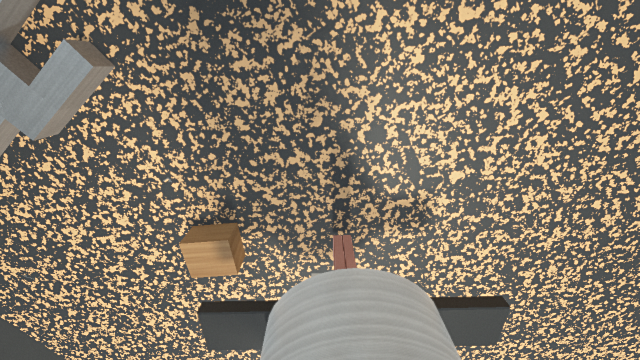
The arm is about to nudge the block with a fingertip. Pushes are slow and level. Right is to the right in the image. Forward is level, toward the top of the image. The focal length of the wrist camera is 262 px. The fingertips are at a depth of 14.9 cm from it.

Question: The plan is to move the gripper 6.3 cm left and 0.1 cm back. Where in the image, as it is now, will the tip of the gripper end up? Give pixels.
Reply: [231, 246]

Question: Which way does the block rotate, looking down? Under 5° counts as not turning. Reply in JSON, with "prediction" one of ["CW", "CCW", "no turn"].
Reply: {"prediction": "no turn"}

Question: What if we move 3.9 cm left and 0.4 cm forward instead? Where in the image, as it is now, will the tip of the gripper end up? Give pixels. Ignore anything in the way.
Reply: [273, 238]
